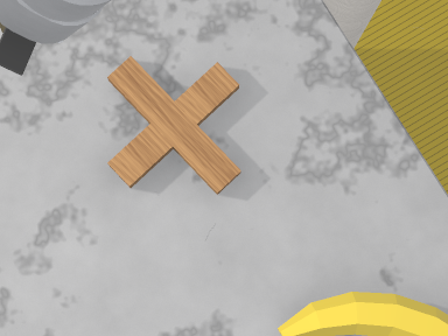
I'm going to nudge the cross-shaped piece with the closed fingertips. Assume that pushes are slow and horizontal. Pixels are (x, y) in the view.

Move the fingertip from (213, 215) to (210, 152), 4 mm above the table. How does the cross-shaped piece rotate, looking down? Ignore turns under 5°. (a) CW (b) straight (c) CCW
c
